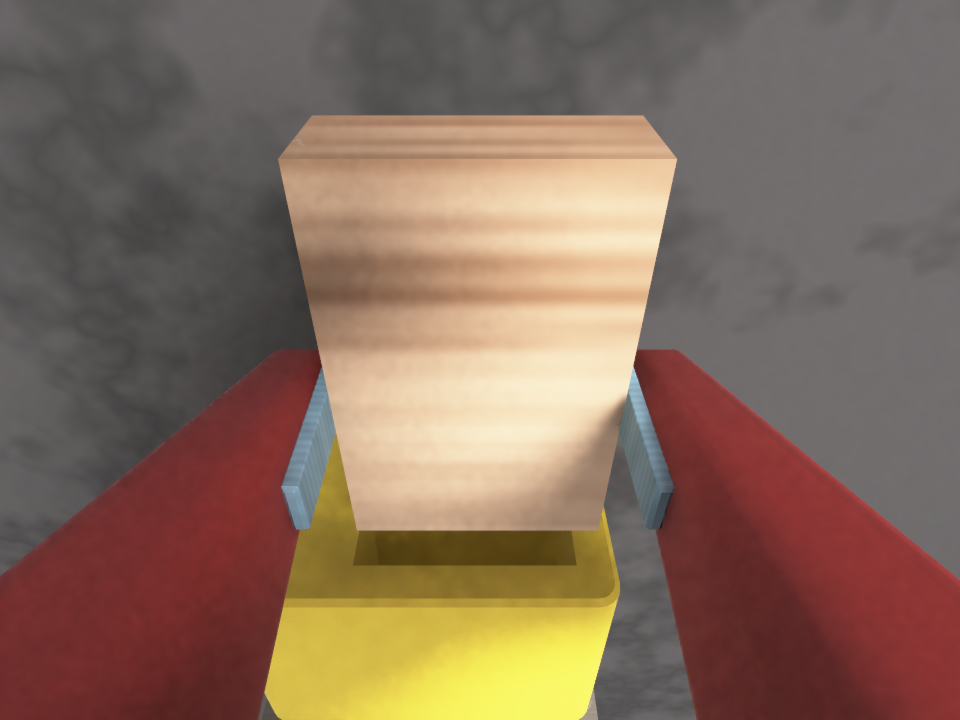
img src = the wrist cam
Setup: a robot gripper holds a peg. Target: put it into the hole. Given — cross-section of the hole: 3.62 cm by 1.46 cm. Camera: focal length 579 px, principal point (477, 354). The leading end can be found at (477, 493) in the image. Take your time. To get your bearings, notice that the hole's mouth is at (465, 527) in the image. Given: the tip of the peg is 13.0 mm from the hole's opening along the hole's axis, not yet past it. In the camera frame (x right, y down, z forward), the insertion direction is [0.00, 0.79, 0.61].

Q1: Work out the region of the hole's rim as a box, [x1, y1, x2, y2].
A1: [352, 493, 576, 565]
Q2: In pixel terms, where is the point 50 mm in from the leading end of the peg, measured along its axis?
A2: (477, 174)
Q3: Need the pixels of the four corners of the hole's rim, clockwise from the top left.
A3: (366, 493), (565, 493), (576, 565), (352, 565)
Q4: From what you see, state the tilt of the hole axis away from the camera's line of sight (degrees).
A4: 36°
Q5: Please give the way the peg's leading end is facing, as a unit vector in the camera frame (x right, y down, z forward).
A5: [0.00, 0.79, 0.61]
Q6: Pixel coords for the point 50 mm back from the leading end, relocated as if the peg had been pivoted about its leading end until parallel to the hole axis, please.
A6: (477, 173)
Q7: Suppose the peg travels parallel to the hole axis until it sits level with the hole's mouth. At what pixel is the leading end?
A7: (477, 543)
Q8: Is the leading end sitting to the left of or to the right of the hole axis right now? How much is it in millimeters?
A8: right, 2.0 mm
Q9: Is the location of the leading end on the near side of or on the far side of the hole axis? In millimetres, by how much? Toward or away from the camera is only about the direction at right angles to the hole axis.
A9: near side, 3.3 mm
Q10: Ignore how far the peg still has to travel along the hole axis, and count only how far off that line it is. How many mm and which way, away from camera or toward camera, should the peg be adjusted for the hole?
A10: 3.3 mm away from the camera.
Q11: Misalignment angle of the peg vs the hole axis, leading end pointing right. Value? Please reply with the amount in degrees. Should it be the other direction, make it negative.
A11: 0
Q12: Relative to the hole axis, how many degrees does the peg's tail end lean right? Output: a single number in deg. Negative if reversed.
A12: 0
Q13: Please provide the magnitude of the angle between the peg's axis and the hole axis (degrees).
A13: 0°
